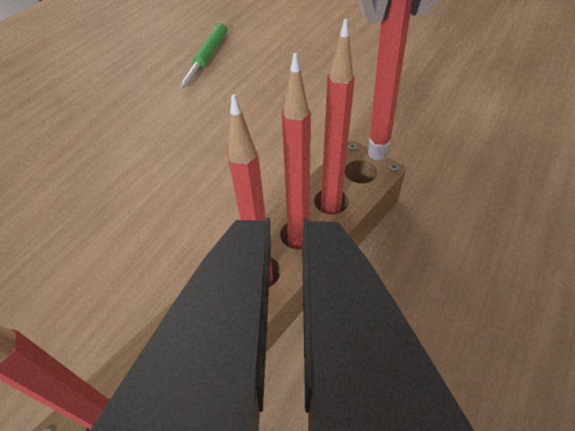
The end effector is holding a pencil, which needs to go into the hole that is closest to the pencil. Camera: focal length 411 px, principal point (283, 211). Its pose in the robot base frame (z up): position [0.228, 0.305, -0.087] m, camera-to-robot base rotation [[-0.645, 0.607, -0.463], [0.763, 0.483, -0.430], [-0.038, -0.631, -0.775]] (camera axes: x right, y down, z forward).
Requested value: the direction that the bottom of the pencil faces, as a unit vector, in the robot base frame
[-0.09, 0.00, -1.00]

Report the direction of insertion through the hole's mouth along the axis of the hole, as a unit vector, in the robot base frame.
[0.00, 0.00, -1.00]
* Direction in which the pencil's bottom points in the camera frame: [0.10, 0.57, 0.81]

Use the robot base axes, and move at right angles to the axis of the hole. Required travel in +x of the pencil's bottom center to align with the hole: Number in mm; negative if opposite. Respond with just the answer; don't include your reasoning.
5
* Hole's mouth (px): (360, 171)
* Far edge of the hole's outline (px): (362, 160)
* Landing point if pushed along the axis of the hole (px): (375, 170)

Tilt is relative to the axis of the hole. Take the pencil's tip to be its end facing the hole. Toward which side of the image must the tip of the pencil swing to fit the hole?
Left

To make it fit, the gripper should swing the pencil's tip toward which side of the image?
Left

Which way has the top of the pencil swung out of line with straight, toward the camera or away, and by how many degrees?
Toward the camera, 5°

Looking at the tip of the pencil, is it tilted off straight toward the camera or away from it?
Away
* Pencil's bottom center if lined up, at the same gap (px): (362, 155)
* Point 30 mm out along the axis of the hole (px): (367, 124)

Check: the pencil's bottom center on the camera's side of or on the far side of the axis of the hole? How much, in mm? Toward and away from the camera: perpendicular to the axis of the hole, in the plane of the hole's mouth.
2 mm to the far side

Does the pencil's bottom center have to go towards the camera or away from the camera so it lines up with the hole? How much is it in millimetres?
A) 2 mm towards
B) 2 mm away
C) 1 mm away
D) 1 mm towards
A
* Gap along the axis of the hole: 11 mm
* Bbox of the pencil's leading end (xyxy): [370, 148, 386, 160]
